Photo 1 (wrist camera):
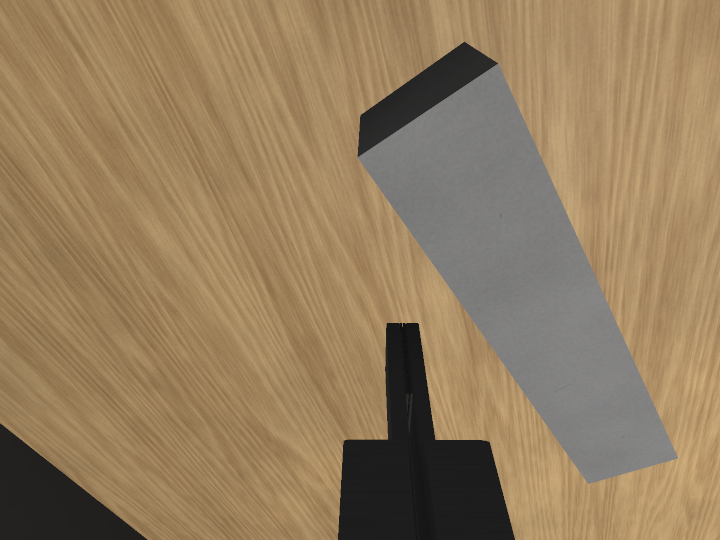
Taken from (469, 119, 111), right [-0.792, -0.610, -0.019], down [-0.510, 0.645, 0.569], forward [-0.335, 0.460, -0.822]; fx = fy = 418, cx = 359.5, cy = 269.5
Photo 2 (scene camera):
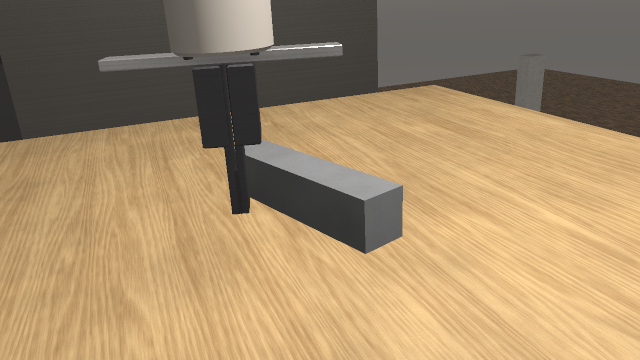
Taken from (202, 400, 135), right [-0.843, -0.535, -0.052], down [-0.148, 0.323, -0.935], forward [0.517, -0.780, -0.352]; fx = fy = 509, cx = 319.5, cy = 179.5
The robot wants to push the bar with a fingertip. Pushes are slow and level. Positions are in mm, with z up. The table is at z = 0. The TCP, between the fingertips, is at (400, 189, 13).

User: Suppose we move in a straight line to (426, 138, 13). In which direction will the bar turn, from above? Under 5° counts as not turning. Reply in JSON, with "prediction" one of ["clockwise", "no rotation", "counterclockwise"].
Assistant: {"prediction": "clockwise"}

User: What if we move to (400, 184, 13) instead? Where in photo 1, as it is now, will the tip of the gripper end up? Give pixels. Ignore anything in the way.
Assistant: (412, 338)

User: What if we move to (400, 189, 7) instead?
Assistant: (400, 334)

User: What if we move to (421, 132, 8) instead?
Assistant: (484, 171)

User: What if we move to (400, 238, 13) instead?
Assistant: (317, 419)

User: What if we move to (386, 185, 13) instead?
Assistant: (442, 358)
